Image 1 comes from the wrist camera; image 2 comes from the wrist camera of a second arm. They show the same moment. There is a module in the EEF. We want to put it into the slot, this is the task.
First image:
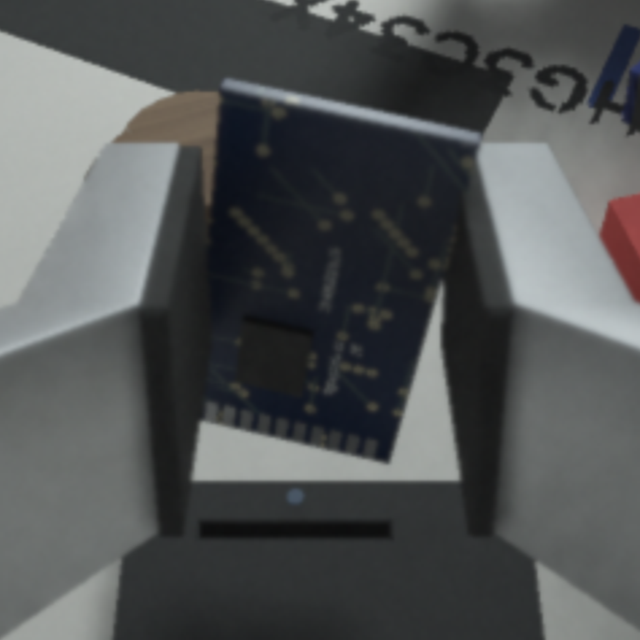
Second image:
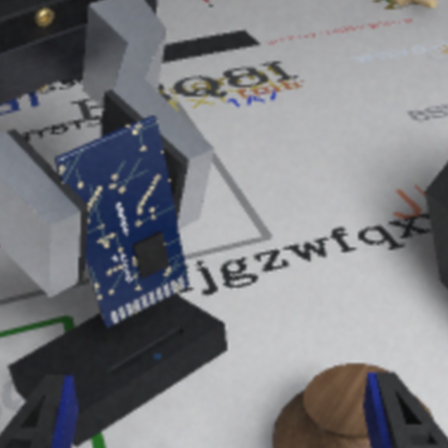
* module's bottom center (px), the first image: x=292, y=437
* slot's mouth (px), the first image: x=294, y=530
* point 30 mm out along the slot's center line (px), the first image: x=291, y=400
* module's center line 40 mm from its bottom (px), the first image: x=338, y=179
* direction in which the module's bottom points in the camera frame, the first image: [-0.12, 0.71, 0.69]
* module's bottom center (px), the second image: x=147, y=304
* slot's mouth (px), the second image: x=147, y=350
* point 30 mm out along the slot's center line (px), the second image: x=128, y=250
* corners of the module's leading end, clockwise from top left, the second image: x=103, y=324, x=186, y=282, x=189, y=286, x=106, y=328
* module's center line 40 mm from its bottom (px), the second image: x=113, y=168
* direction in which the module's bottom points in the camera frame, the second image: [0.12, 0.71, 0.70]
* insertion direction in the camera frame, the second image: [0.10, 0.81, 0.59]
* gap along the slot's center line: 16.0 mm
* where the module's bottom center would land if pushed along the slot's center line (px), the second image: x=156, y=356
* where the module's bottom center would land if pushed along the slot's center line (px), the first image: x=294, y=501
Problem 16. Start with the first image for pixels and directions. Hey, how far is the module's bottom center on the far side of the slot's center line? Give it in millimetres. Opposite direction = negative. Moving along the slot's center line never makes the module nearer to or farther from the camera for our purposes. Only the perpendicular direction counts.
+3.7
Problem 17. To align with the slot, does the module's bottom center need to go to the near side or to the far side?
near side
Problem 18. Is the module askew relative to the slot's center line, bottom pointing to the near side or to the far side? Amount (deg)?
near side, 5°
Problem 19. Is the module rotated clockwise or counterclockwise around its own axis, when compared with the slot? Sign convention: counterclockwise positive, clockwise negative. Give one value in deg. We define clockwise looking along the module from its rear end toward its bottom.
-11
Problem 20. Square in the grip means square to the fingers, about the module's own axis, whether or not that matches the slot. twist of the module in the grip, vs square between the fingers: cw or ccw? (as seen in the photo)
cw
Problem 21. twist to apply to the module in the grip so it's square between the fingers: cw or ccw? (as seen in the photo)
ccw
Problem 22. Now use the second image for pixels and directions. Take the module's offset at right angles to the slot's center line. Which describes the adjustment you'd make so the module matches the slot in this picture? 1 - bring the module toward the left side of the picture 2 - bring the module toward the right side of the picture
1
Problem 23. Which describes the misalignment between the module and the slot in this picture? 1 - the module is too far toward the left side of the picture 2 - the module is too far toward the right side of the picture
2
